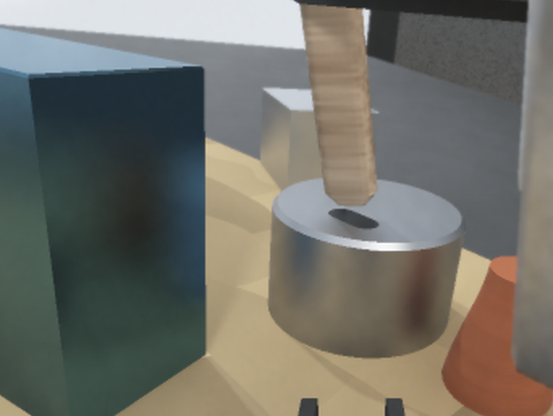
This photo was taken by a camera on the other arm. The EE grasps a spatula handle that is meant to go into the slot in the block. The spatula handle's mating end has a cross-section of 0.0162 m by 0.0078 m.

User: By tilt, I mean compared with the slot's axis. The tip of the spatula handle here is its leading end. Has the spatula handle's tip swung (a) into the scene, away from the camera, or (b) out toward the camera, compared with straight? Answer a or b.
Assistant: a
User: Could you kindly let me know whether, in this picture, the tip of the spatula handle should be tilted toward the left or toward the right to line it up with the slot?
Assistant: The tip should be tilted toward the left.
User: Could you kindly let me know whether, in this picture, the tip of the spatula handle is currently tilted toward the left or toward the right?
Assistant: The tip is tilted toward the right.
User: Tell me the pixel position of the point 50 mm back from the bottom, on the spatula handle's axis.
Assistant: (333, 30)
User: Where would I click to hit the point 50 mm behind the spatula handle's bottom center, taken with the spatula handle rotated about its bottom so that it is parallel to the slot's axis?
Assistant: (370, 28)
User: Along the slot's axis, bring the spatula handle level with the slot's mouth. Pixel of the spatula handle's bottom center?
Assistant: (351, 214)
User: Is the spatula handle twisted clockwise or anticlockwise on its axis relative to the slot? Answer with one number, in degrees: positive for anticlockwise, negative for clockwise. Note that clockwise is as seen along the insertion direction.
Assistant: 28.9
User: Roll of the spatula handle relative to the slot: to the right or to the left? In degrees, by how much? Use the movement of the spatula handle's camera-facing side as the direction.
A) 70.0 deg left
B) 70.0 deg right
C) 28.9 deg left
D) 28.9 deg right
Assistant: D
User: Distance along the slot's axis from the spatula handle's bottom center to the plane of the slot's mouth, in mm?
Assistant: 3.8 mm
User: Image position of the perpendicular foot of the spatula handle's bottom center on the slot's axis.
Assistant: (354, 206)
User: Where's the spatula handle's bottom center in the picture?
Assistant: (352, 202)
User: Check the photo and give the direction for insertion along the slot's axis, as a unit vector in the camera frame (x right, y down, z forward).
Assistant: [-0.10, 0.92, 0.37]
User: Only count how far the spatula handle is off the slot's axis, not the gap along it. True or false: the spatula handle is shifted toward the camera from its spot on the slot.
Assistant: False
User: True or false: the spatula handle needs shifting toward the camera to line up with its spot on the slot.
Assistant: True
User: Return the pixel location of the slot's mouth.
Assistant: (353, 218)
